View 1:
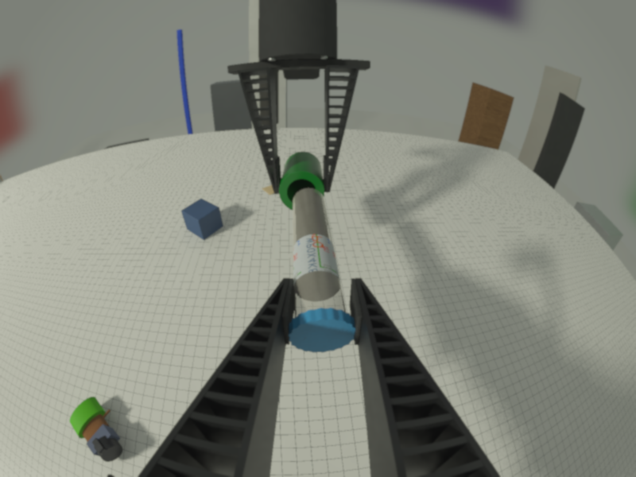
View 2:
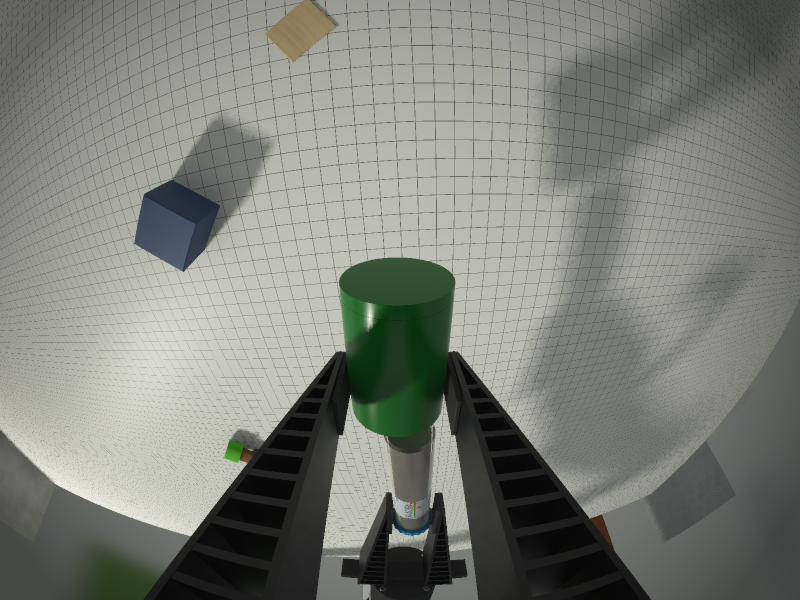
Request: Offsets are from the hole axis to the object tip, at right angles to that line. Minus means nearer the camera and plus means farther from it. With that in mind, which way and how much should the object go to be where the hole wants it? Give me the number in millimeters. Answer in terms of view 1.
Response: +1.0 mm
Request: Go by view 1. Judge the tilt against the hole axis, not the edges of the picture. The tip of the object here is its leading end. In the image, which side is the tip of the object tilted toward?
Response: Left
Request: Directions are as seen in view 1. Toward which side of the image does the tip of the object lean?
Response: Left
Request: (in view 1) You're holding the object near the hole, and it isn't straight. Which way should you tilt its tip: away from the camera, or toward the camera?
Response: away
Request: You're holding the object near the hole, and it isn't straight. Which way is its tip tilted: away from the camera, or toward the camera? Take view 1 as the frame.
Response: toward
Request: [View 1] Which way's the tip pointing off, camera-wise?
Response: Toward the camera.
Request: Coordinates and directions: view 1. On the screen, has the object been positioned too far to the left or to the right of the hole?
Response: It has been positioned too far to the right.
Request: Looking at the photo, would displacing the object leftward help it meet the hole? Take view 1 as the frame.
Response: Yes
